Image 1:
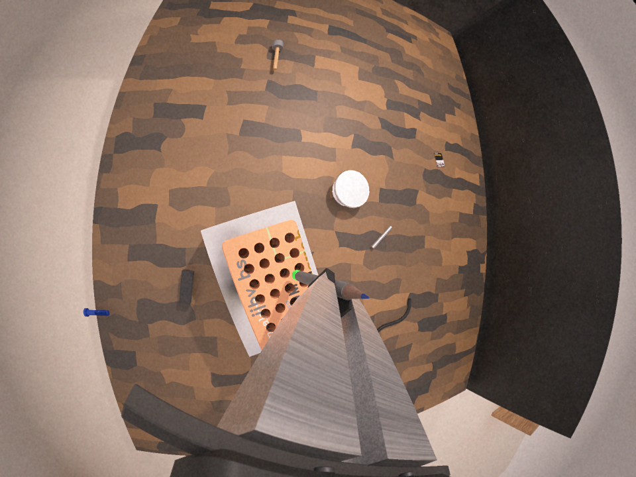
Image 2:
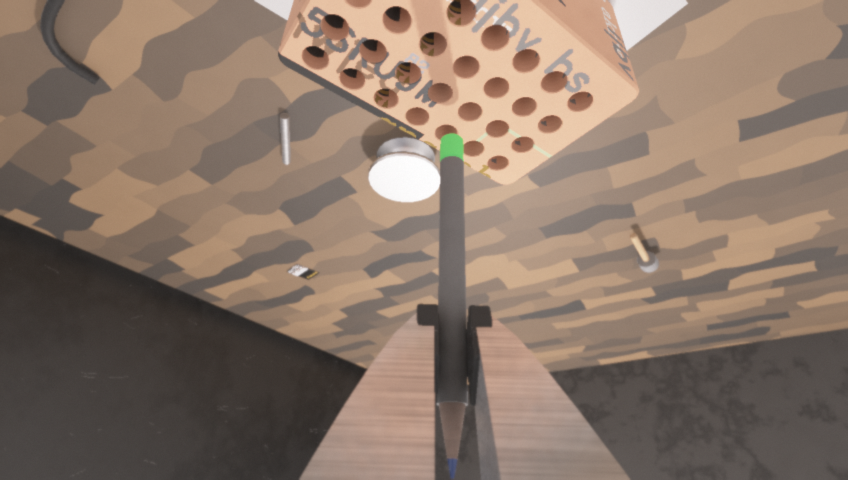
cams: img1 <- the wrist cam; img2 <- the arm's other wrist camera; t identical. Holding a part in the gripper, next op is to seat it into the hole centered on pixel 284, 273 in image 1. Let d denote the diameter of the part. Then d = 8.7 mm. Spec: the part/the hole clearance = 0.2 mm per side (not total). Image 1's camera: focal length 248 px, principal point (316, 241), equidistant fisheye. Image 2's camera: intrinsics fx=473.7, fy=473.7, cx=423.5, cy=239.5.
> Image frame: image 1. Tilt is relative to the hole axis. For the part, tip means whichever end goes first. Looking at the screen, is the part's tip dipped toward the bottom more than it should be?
Yes
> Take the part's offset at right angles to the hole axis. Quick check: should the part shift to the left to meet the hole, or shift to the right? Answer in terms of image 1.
It should shift to the left.
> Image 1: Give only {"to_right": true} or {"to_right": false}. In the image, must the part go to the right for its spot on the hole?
{"to_right": false}
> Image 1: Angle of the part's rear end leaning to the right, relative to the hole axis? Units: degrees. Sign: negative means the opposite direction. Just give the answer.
2
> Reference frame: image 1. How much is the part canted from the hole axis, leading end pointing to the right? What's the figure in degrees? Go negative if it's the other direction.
-2
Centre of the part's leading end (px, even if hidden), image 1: (296, 274)
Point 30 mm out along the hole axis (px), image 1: (292, 278)
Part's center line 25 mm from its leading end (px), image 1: (305, 277)
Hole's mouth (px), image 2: (469, 112)
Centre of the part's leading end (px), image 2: (451, 139)
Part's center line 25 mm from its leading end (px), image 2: (451, 193)
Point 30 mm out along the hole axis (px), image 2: (471, 172)
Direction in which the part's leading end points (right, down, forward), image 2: [0.03, -0.87, 0.49]
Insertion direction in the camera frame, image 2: [0.03, -0.85, 0.53]
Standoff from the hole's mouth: 10.2 mm
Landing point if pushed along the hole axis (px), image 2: (451, 120)
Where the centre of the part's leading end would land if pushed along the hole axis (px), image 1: (293, 273)
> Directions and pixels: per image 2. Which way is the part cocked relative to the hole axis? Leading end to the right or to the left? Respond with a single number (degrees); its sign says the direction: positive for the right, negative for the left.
0
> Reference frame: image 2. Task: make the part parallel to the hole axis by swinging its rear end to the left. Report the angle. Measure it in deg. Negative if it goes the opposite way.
0
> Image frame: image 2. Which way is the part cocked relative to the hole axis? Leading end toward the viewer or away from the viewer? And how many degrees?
3° toward
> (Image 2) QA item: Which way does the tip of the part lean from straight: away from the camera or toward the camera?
The tip leans 3° toward the camera.
